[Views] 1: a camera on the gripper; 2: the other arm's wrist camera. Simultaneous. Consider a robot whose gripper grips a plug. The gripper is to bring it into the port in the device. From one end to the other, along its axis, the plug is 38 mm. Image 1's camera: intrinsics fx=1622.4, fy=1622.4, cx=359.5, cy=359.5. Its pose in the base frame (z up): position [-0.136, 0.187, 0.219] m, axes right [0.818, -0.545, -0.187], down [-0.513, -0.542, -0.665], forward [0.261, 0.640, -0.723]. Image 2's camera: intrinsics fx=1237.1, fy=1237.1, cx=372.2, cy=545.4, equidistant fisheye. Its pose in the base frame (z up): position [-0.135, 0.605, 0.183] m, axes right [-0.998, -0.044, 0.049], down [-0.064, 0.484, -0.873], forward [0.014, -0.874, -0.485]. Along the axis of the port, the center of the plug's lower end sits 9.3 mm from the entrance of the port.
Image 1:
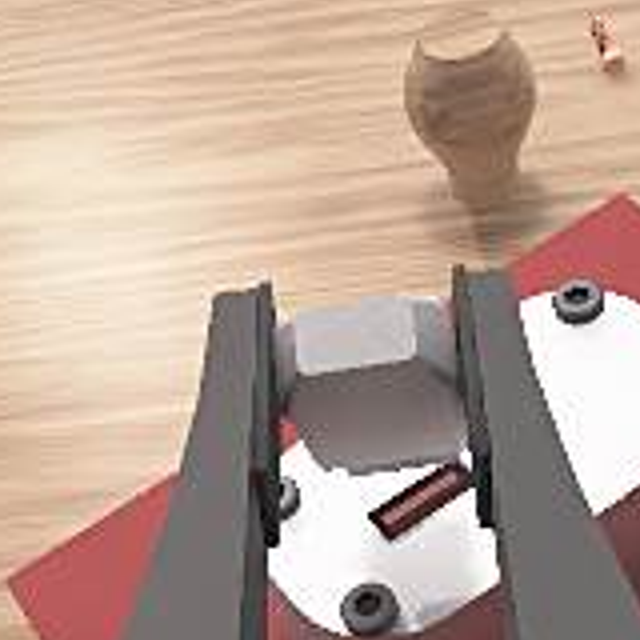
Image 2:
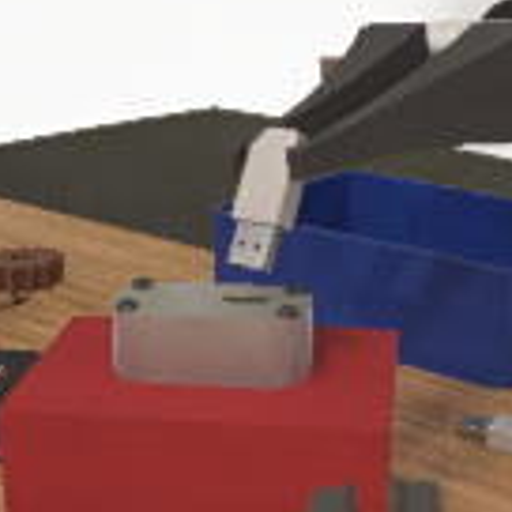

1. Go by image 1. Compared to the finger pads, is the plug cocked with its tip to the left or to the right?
right
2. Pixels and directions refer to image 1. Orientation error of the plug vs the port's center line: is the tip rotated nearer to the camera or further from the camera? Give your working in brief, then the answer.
Tip at (403, 449)
30 mm back along its center line: (367, 365)
If it were straight, that would be at (348, 243)
The difference has a component of 99.3 px nearer to the camera
At about 7.86 px/mm, that's 99.3 / 7.86 = 12.6 mm
Its top leans asin(12.6 / 30) = 25° that way, so its tip points further from the camera
Final answer: further
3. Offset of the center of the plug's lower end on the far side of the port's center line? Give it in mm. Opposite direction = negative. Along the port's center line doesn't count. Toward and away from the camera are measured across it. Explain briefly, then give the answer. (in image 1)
Image 1: tip at (403, 449), port at (423, 498)
Image 2: tip at (248, 267), port at (245, 300)
Let g be the gap along the axis, d the offset away from image 1's camera, and s the offset to the right in image 1
s ≈ -0.8 mm
In image 1 it looks 5.4 mm out along the axis: 0.62 g + 0.78 d = 5.4
In image 2 it looks 8.8 mm out along the axis: 0.95 g - 0.26 d + 0.16 s = 8.8
Solving: g = 9.3 mm, d = -0.4 mm
Final answer: -0.4
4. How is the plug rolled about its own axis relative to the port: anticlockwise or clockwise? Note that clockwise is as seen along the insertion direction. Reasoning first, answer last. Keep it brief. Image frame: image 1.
Across its tip, its midline runs from (346, 458) to (460, 441)
Matched to the port, that would run from (358, 485) to (448, 414)
So it's rolled about 31° clockwise
Final answer: clockwise
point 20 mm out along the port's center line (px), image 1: (392, 377)
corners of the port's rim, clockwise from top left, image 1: (364, 515), (456, 455), (482, 481), (390, 543)
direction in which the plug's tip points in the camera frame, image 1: [0.13, 0.30, 0.95]
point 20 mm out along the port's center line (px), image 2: (246, 228)
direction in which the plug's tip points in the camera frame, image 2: [-0.26, 0.96, 0.12]
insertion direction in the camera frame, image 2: [-0.05, 0.87, 0.49]
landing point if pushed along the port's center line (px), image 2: (248, 300)
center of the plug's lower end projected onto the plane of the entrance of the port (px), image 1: (417, 503)
